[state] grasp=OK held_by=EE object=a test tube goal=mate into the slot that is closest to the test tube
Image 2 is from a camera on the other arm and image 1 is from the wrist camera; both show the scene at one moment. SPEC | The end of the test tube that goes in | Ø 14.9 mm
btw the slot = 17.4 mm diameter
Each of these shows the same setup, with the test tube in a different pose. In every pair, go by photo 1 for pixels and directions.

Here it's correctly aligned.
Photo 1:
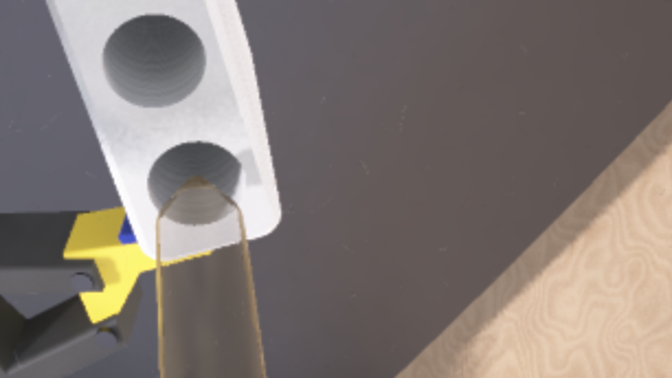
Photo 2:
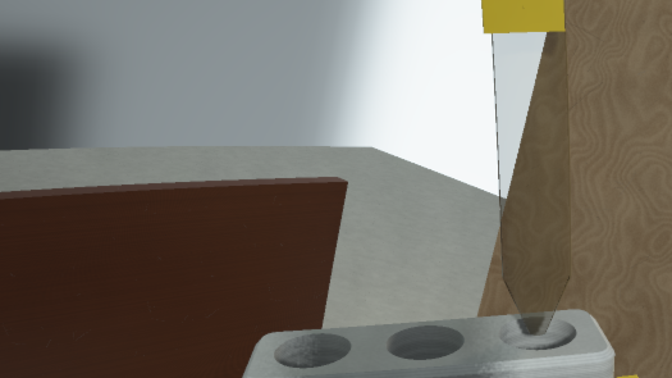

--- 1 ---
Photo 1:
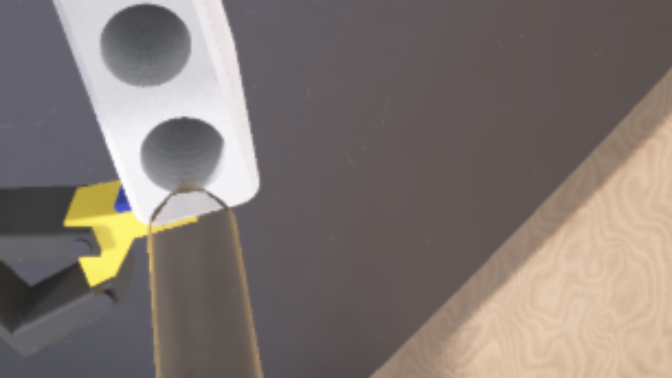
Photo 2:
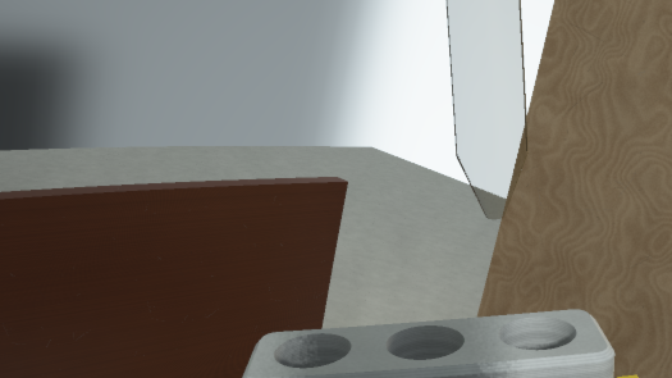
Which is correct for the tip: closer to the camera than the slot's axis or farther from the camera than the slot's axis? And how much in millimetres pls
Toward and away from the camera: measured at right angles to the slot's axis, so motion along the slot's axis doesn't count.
closer, 8.5 mm
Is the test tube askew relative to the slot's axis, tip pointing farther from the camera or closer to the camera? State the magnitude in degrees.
0°
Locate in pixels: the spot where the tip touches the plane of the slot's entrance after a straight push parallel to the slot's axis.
(181, 117)
